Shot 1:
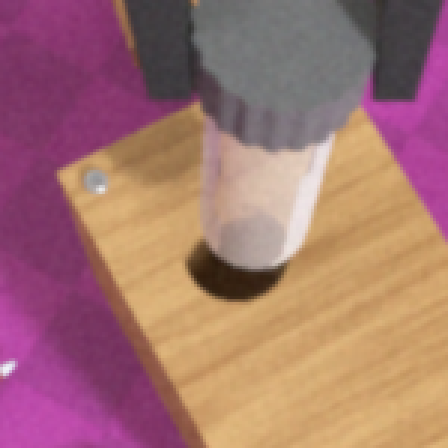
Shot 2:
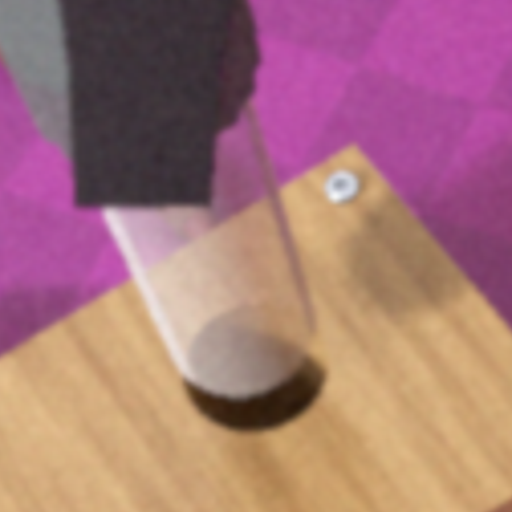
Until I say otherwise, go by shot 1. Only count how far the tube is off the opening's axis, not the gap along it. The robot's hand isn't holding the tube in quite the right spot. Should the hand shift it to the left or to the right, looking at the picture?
It should shift it to the left.
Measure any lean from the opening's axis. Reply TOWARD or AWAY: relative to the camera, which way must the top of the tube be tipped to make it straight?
AWAY
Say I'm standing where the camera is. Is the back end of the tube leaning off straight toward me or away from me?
Toward
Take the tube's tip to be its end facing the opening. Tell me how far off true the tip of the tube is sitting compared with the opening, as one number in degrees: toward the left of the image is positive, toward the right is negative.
4°
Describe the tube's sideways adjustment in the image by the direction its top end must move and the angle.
Left, 4°
